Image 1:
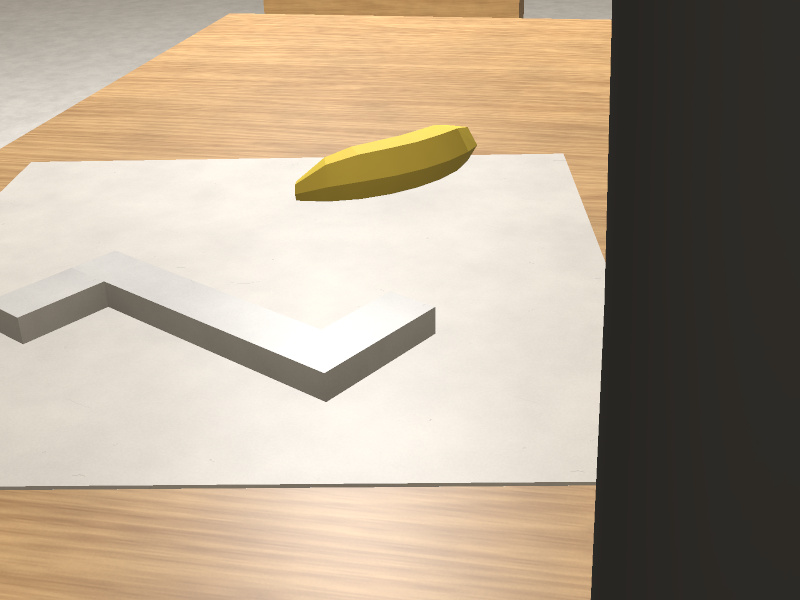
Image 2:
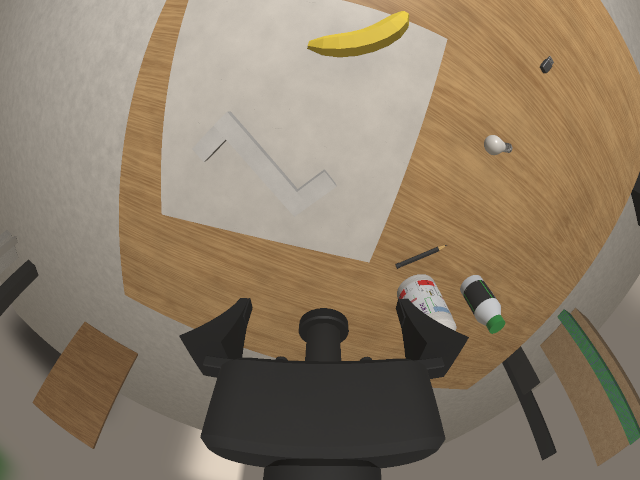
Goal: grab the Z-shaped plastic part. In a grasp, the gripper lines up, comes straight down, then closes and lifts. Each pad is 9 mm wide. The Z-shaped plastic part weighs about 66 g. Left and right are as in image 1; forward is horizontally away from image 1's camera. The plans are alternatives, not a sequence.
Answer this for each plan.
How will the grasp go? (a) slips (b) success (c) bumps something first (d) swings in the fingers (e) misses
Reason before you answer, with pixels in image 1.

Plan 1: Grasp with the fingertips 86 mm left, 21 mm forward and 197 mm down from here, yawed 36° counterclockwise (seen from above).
Open fingertips: (119, 365) and (278, 289)
Their height above the table: 3 mm
Way in: clear.
The fingers overlap it by 10 mm from their tips.
Width at the pads: 23 mm
Once gripped, the pads press on it head-on.
Weight: about 66 g
Center of mass: (208, 317), 2 mm horizontally from the middle of where it's gripped
The pads can hold that.
Answer: b

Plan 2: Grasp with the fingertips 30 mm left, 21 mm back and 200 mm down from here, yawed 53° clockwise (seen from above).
Open fingertips: (252, 345) and (419, 414)
Their height above the table: 0 mm
Way in: a finger hits the Z-shaped plastic part at (242, 322).
Answer: c
